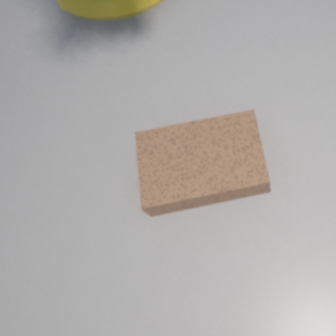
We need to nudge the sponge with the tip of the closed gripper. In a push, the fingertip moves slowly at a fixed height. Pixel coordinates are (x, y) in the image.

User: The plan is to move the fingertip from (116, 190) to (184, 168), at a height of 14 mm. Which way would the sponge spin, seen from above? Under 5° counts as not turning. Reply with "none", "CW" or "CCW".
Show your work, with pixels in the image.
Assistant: In the image, it goes mostly right.
The center of mass is at (203, 162).
The push's line passes through the center of mass.
Pushing right, through the center of mass, slides it with almost no turn.
Answer: none
